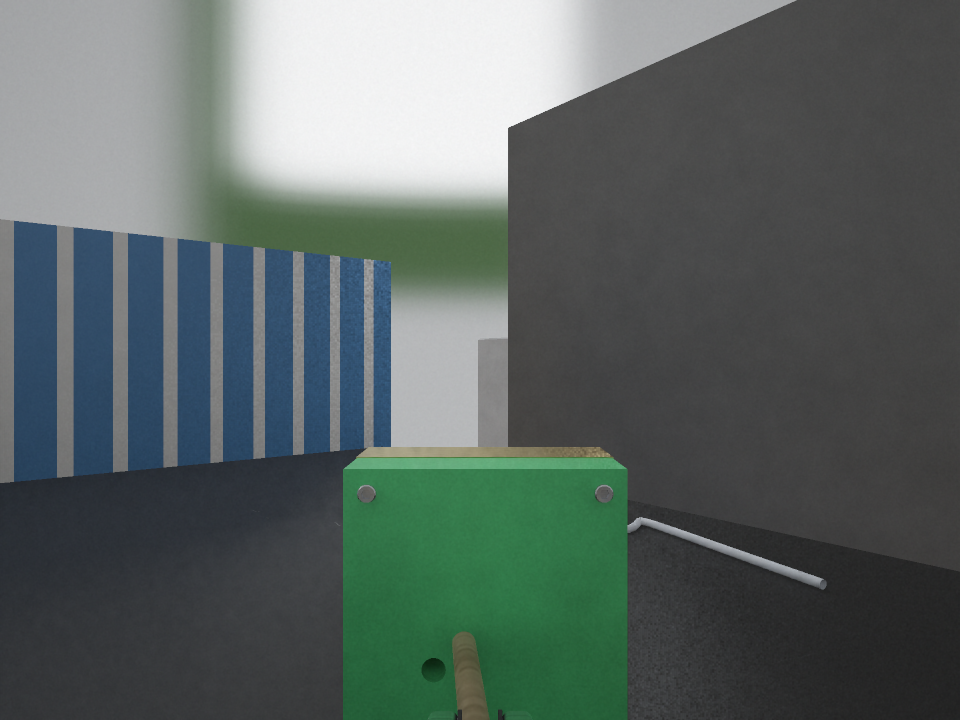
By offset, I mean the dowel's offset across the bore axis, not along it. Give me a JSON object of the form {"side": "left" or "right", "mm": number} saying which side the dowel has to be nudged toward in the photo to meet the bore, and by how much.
{"side": "left", "mm": 6.2}
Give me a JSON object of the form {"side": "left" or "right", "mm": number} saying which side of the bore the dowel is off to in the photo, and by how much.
{"side": "right", "mm": 6.2}
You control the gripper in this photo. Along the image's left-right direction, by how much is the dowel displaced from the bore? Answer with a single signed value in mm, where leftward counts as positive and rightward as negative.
-6.2 mm
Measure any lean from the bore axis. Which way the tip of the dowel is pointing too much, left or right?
It points too much to the left.
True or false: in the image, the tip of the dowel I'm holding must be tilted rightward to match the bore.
True
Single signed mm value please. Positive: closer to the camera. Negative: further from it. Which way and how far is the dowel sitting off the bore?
7.5
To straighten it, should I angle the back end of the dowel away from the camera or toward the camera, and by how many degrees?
Away from the camera, 4 degrees
